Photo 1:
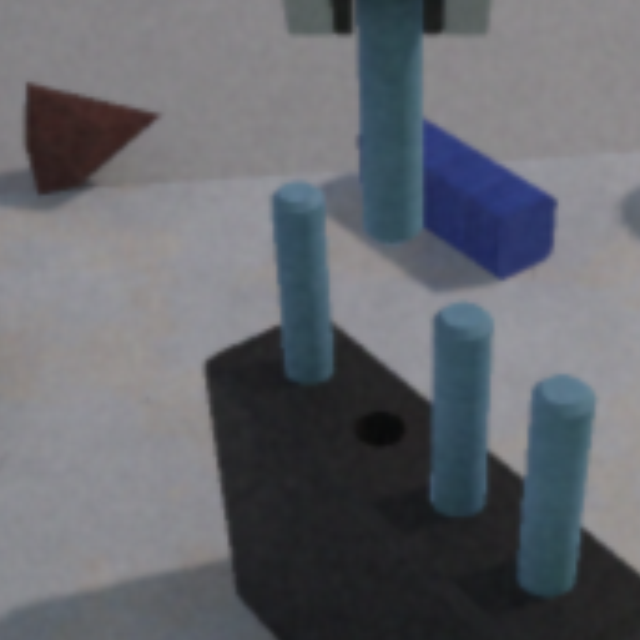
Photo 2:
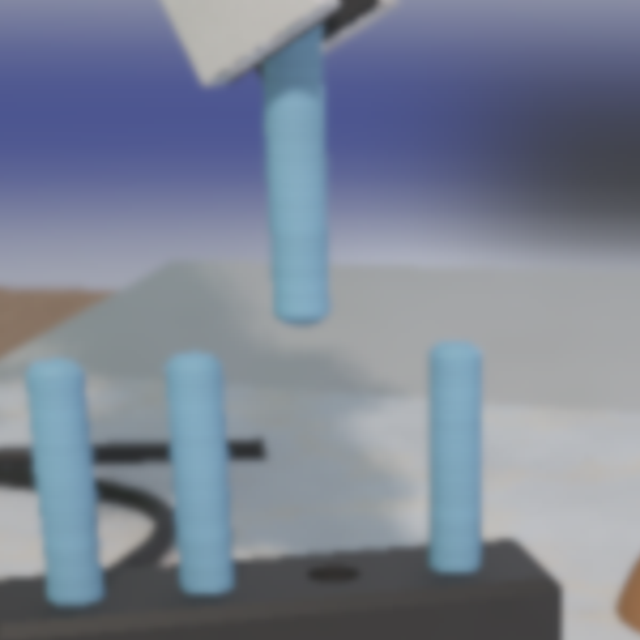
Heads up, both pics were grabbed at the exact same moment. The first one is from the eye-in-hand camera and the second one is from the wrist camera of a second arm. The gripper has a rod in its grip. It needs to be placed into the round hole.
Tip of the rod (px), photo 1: x=393, y=233
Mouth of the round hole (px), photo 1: x=379, y=428
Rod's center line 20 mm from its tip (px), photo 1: x=390, y=89
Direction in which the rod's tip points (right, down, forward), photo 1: [0.00, 0.75, 0.66]
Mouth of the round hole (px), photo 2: x=333, y=574
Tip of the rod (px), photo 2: x=302, y=322
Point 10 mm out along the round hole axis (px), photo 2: x=331, y=506
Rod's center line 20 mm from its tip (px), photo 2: x=296, y=164
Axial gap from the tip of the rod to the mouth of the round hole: 35.8 mm
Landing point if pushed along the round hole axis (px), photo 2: x=311, y=576
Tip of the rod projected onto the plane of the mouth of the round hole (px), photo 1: x=396, y=439
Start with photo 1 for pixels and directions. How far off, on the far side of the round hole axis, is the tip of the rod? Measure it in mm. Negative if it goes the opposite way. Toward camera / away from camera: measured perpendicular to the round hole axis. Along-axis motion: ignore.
-2.4
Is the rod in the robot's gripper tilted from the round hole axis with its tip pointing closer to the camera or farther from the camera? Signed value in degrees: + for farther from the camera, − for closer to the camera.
0
